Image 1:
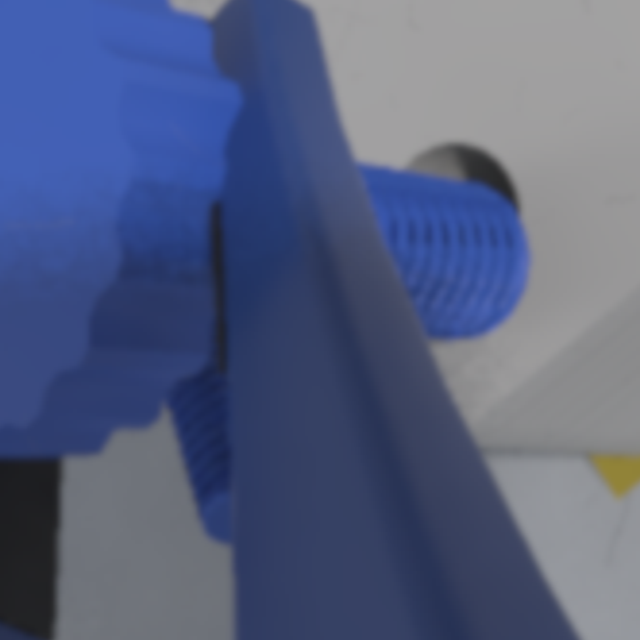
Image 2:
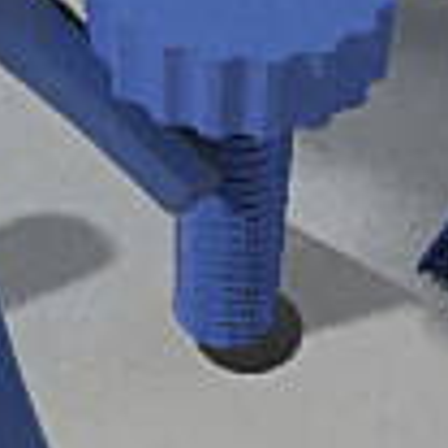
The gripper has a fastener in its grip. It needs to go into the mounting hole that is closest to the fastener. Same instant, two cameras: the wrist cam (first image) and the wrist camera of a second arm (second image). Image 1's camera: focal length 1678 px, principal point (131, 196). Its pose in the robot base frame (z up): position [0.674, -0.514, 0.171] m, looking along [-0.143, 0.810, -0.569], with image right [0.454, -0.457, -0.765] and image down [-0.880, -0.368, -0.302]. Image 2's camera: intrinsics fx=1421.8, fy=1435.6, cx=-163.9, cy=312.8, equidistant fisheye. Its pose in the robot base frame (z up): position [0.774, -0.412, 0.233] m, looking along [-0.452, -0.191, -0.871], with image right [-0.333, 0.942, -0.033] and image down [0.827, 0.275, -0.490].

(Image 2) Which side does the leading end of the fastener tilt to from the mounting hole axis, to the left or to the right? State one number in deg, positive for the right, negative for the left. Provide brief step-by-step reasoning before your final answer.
Leading end at (224, 309)
50 mm back along its center line: (238, 51)
If it were straight, that would be at (229, 60)
The difference has a component of 9.5 px to the right
At about 7.91 px/mm, that's 9.5 / 7.91 = 1.2 mm
Its back end leans asin(1.2 / 50) = 1° that way, so its leading end points to the left
Answer: -1
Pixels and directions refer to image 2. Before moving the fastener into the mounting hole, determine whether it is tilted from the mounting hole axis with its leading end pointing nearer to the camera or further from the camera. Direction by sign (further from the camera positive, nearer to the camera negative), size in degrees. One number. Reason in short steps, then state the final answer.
If it were straight, the fastener would be seen about 38° from end-on
It's seen about 40° from end-on
Its back end leans 40 - 38 = 2° further from the camera, so its leading end points nearer to the camera
Answer: -2
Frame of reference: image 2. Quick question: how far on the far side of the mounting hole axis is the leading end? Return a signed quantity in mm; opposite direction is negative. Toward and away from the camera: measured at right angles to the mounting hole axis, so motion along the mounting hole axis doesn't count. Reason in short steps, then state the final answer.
Image 2: leading end at (224, 309), mounting hole at (248, 328)
Image 1: leading end at (465, 262), mounting hole at (447, 225)
Let g be the gap along the axis, d the offset away from image 2's camera, and s the offset to the right in image 2
s ≈ -3.7 mm
In image 2 it looks 2.5 mm out along the axis: 0.6 g + 0.8 d + 0.01 s = 2.5
In image 1 it looks 3.3 mm across the axis (down is positive): 0.99 d - 0.11 s = 3.3
Solving: g = 0.3 mm, d = 2.9 mm
Answer: 2.9
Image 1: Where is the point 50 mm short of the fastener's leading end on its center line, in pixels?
(94, 212)
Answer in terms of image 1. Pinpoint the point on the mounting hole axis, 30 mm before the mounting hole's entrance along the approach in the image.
(256, 182)
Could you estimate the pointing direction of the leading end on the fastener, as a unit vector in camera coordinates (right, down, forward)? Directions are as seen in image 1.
[0.72, 0.11, 0.68]
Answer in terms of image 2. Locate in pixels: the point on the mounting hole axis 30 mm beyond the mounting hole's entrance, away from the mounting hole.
(254, 191)
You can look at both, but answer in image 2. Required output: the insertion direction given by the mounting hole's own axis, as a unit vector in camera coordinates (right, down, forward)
[0.19, 0.61, 0.77]
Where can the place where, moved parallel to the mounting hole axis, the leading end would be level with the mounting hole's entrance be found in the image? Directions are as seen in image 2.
(224, 311)
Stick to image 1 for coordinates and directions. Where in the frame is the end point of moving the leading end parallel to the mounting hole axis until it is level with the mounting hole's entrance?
(468, 263)
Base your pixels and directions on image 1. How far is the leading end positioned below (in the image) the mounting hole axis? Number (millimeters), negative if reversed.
3.3
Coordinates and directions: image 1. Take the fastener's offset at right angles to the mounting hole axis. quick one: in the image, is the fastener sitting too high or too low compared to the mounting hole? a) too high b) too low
b
